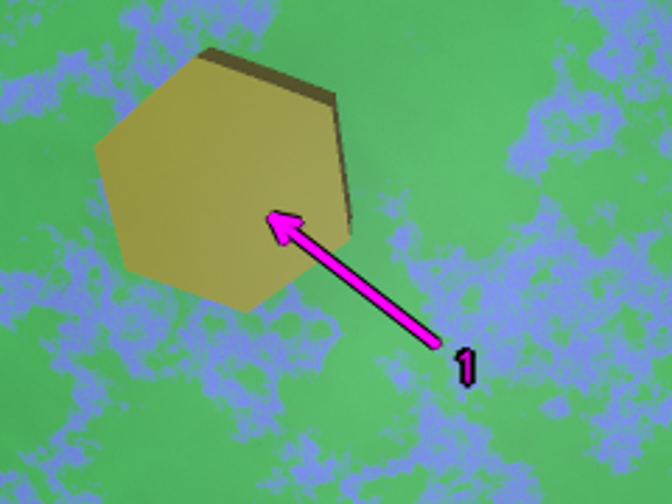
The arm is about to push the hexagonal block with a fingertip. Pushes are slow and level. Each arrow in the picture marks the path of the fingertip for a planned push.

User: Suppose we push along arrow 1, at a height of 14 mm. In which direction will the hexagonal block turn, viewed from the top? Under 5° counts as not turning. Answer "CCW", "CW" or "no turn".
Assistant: no turn

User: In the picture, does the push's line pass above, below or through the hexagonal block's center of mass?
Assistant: Through it

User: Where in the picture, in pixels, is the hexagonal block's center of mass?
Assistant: (227, 180)

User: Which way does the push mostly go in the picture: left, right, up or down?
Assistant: left
